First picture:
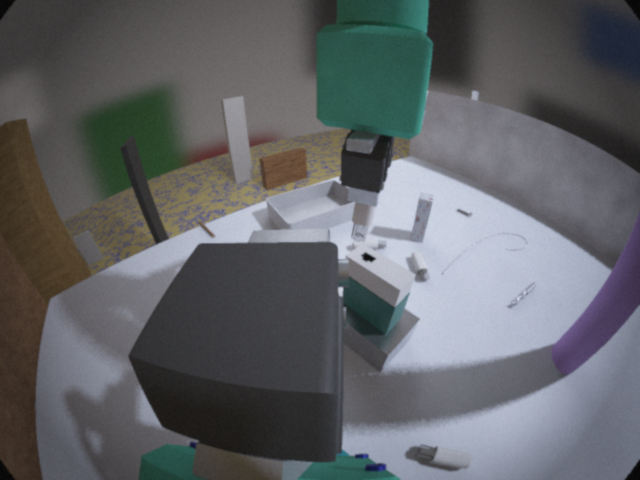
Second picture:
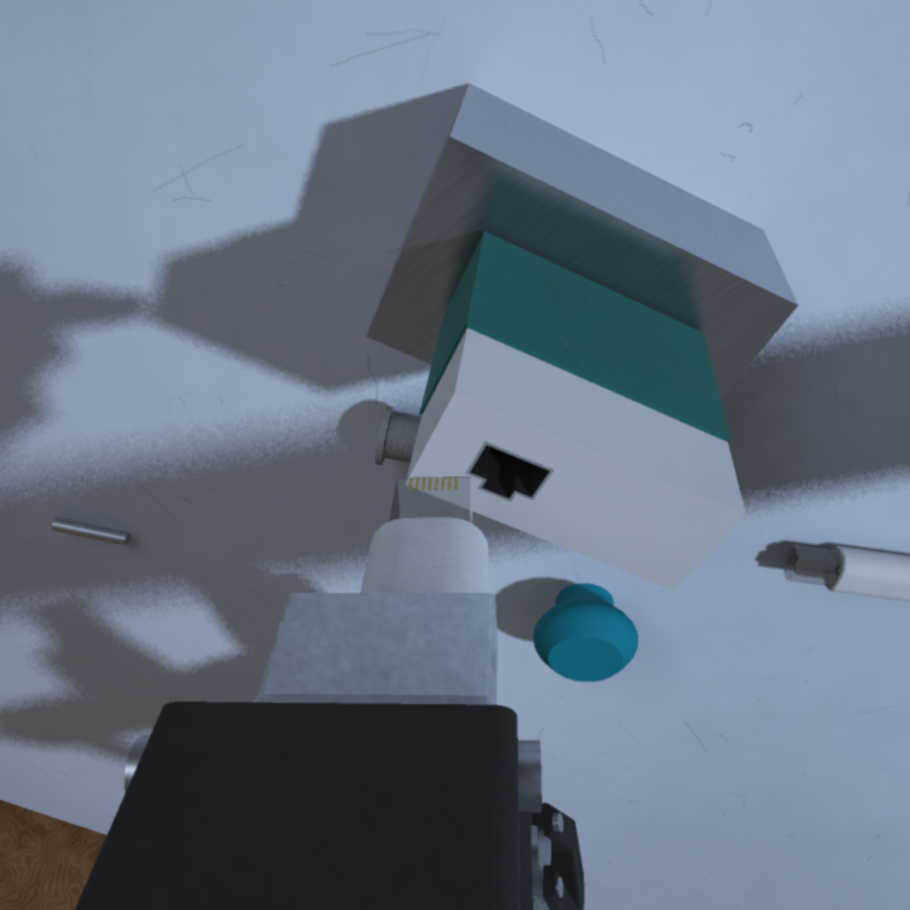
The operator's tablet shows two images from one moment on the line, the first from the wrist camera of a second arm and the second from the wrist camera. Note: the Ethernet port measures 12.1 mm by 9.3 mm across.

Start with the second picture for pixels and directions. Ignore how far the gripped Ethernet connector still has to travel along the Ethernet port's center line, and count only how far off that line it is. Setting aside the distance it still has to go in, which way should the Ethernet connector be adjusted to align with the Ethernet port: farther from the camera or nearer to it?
Farther
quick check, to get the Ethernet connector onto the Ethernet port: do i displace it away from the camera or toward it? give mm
away from the camera, 3.8 mm
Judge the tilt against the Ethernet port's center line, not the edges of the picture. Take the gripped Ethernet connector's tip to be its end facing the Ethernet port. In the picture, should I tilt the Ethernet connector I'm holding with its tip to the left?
No
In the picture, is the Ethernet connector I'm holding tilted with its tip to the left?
Yes
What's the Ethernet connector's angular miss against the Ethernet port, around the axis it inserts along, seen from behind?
27 degrees counterclockwise
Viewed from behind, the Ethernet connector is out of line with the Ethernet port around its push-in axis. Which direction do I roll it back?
Clockwise
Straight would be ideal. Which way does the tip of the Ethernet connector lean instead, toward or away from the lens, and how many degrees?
Away from the lens, 10°
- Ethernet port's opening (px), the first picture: (368, 257)
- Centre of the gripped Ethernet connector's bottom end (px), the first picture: (358, 238)
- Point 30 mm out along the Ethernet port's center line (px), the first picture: (372, 227)
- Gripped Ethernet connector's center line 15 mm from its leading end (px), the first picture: (361, 222)
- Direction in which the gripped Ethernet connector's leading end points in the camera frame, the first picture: [-0.11, 0.86, 0.50]
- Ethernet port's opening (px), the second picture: (509, 471)
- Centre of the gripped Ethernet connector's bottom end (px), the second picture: (435, 493)
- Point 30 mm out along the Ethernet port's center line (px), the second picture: (497, 606)
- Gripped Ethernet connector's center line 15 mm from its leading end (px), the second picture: (429, 551)
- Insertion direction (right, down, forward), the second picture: [0.11, -0.63, 0.77]
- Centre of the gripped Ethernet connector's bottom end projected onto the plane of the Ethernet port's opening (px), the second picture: (444, 445)
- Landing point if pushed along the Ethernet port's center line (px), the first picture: (357, 250)
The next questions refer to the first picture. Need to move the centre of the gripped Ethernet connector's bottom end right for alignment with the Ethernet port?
Yes
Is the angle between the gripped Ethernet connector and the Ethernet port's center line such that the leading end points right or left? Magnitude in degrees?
Left, 6°
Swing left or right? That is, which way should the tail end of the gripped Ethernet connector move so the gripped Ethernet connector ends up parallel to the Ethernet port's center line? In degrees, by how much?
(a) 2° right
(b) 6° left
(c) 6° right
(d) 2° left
b
